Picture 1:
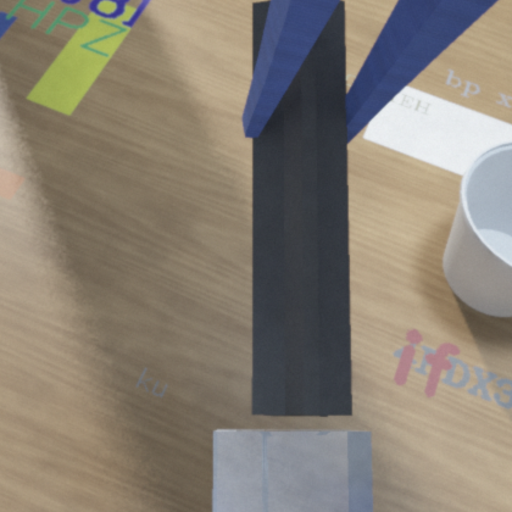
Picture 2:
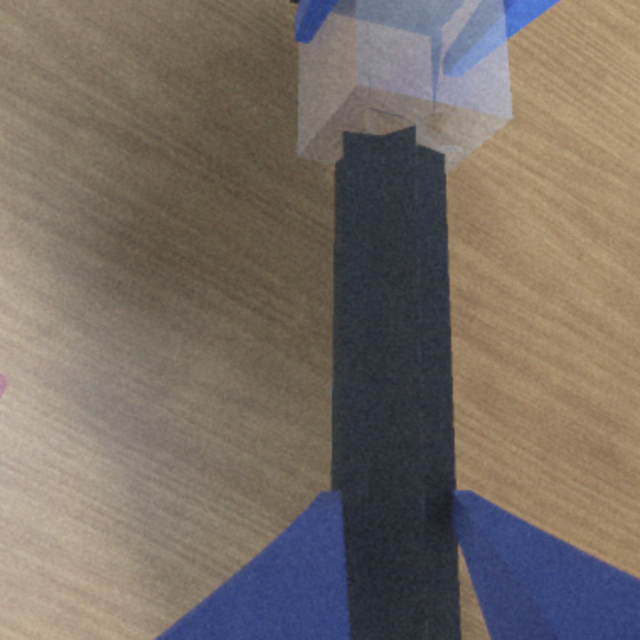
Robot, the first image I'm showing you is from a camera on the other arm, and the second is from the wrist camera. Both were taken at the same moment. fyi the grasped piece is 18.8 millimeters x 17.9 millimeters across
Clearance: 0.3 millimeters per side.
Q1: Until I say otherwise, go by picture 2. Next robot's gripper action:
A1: Turn the grasped piece 15.8 deg clockwise, as seen from its rear end. Move the grasped piece 2.4 mm right and 1.4 mm to the far side. Then push it straight in.
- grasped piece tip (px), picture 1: (301, 415)
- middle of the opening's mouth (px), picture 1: (286, 430)
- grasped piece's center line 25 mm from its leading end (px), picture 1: (300, 288)
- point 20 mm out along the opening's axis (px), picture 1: (285, 327)
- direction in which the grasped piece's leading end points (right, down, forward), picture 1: [-0.01, 0.99, -0.13]
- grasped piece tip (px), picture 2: (386, 150)
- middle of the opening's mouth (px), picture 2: (400, 138)
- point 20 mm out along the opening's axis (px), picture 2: (404, 249)
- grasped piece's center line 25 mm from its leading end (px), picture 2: (388, 294)
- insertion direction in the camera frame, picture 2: [-0.01, -0.93, 0.36]
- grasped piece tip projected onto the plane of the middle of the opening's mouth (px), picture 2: (386, 134)
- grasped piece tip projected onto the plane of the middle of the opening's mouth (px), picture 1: (301, 430)
